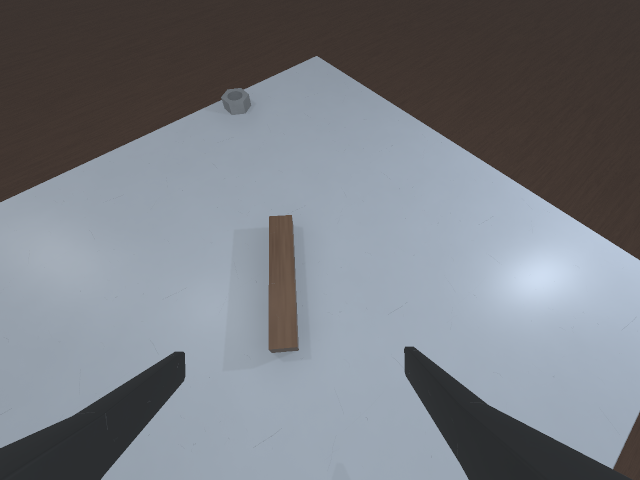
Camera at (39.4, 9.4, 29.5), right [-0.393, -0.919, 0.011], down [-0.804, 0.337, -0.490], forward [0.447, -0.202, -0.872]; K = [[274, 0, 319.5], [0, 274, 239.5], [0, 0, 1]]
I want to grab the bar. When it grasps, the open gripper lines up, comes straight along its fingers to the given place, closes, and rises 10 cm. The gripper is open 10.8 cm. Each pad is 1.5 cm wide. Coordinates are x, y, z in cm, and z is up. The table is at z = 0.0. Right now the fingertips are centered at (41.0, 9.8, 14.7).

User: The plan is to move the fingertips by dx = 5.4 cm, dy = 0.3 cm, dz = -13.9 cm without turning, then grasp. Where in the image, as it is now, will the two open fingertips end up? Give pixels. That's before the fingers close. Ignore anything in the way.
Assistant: (229, 325) and (335, 323)

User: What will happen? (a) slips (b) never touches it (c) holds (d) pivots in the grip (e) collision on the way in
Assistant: c

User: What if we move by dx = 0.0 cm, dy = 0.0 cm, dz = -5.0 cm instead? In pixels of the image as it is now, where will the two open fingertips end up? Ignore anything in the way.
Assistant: (217, 372) and (382, 368)

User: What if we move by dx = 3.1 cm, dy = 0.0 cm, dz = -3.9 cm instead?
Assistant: (201, 322) and (364, 319)

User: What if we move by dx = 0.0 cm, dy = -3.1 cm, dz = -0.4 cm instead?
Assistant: (247, 340) and (451, 336)

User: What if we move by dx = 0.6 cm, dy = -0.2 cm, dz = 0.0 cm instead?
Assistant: (186, 350) and (400, 346)
